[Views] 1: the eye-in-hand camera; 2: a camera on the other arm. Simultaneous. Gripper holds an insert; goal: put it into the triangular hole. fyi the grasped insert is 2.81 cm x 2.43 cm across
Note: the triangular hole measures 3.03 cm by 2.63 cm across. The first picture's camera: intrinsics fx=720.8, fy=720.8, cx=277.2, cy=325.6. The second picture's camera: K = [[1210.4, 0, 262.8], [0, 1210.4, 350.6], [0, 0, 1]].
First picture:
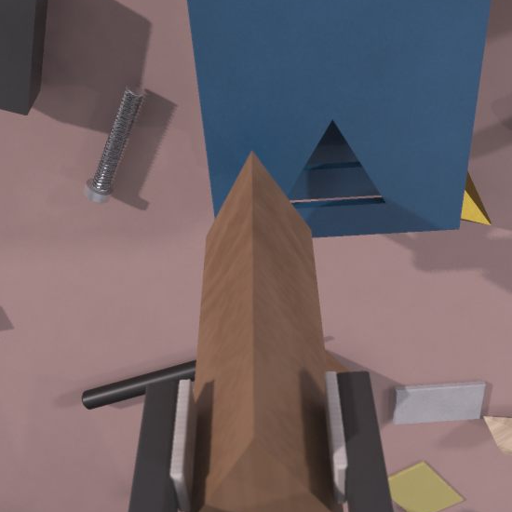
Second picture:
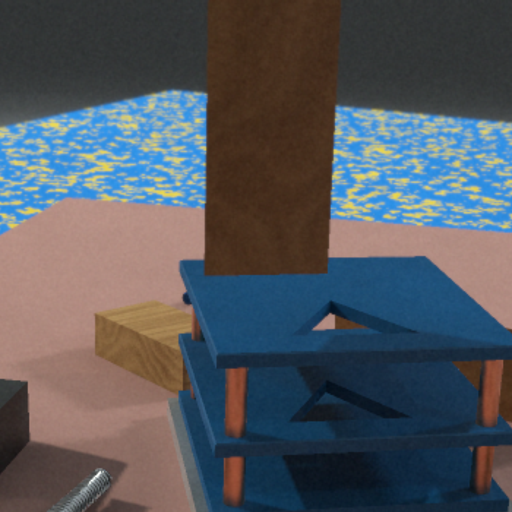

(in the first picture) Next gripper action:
Shift the insert 20.9 mm right and 2.2 mm to the far side. Then slide it straight in.
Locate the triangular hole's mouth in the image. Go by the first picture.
(332, 179)
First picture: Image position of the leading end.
(256, 207)
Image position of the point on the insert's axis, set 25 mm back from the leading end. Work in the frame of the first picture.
(257, 264)
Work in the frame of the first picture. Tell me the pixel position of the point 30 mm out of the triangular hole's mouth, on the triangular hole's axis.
(343, 241)
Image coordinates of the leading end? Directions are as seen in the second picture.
(260, 265)
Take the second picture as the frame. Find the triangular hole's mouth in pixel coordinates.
(346, 322)
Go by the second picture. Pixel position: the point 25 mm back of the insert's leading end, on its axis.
(263, 157)
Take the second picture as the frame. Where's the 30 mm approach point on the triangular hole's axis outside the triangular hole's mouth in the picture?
(353, 197)
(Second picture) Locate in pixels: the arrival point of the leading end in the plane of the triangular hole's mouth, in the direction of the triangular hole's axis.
(258, 322)
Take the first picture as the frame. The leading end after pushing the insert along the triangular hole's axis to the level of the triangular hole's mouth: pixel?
(256, 179)
